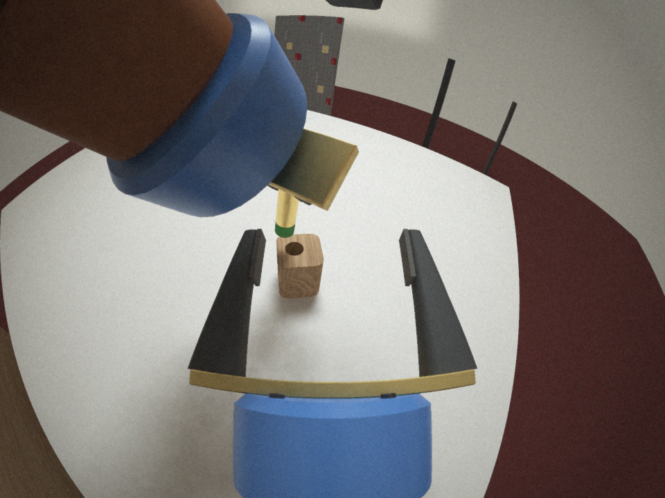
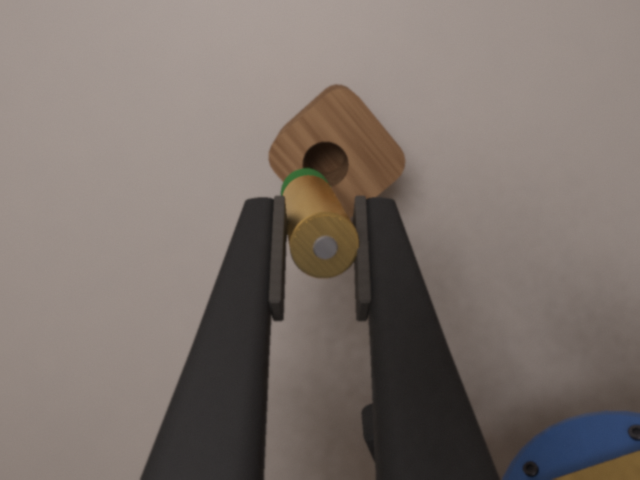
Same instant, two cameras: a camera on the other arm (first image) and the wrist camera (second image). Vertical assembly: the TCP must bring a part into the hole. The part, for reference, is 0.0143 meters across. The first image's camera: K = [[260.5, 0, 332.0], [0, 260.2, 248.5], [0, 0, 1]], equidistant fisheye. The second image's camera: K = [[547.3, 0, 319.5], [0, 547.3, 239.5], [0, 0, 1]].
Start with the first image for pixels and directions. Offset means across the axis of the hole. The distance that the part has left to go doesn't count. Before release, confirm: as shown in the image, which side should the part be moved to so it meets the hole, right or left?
Right
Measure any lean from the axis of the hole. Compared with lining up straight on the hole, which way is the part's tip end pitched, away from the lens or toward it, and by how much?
Away from the lens, 3°
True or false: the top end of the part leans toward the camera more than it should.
True
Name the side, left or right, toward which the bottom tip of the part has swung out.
left
